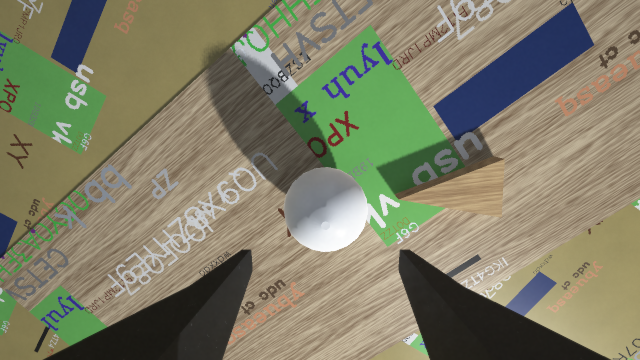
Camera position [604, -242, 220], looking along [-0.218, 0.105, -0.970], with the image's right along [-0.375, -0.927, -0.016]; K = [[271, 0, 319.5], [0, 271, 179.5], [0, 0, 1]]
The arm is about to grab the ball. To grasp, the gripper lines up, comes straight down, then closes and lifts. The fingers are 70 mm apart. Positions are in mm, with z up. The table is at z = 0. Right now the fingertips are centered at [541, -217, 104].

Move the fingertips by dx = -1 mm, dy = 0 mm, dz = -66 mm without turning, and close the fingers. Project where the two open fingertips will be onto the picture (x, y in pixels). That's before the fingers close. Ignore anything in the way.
[277, 212] and [375, 212]

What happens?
It's held firmly, and lifts cleanly.
